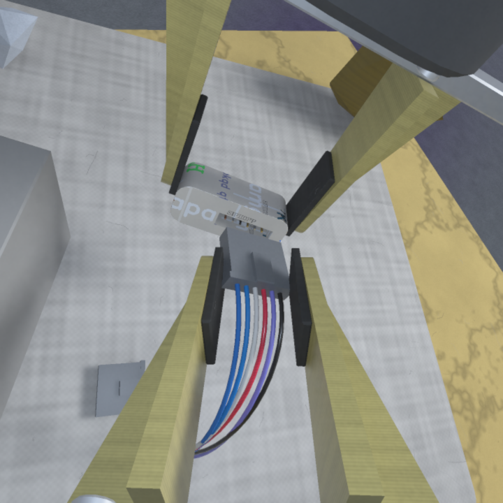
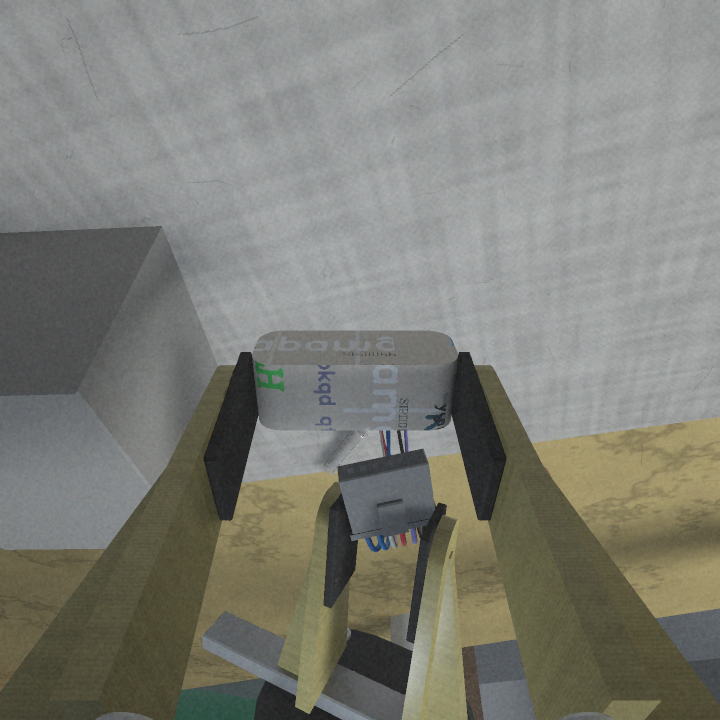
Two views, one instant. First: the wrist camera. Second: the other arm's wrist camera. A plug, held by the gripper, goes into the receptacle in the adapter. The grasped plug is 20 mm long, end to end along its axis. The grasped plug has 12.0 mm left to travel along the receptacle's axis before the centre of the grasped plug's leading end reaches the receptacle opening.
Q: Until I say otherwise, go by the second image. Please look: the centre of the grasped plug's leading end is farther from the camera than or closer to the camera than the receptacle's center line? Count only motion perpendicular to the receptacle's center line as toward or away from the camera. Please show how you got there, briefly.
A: The second image: leading end at (381, 464), receptacle at (379, 407)
The first image: leading end at (250, 239), receptacle at (243, 228)
Let g be the gap along the axis, d the offset away from the second image's camera, and s the offset to the right in the second image
s ≈ 0.9 mm
In the second image it looks 13.3 mm out along the axis: 0.84 g - 0.55 d = 13.3
In the first image it looks 3.7 mm out along the axis: 0.65 g + 0.73 d + 0.22 s = 3.7
Solving: g = 12.0 mm, d = -5.9 mm
Answer: closer
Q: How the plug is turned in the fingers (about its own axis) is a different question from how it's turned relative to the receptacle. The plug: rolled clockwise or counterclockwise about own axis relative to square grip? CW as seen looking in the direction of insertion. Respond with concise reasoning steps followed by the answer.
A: Across its leading end, its midline runs from (337, 473) to (426, 455)
Square in the fingers, that would run from (342, 457) to (425, 472)
So it's rolled about 30° clockwise
Answer: clockwise
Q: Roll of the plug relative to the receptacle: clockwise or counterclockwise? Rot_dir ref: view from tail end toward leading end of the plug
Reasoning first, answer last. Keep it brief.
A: Across its leading end, its midline runs from (337, 473) to (426, 455)
Matched to the receptacle, that would run from (337, 470) to (426, 458)
So it's rolled about 5° clockwise
Answer: clockwise
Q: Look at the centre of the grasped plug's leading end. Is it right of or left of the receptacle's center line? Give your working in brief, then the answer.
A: Leading end at (381, 464), receptacle at (379, 407)
Gap along the axis ≈ 12.0 mm
Pushed straight in, it lands at (383, 421)
Its miss has a component of 4.1 px right
Scale that way ≈ 4.42 px/mm
Offset = 4.1 / 4.42 = 0.9 mm
Answer: right
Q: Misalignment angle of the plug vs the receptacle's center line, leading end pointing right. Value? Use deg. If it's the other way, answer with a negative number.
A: -10
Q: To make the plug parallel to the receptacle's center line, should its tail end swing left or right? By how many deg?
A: left, 10°
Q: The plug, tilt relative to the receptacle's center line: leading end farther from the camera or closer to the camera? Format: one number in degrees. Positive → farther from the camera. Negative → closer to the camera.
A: -3
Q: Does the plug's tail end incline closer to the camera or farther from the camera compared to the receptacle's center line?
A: farther
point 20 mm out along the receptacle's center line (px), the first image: (241, 267)
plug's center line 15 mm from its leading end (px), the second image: (391, 509)
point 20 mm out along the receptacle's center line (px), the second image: (377, 473)
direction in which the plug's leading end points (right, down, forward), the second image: [-0.18, -0.84, -0.50]
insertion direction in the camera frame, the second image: [0.00, -0.88, -0.47]
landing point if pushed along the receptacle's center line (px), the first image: (251, 217)
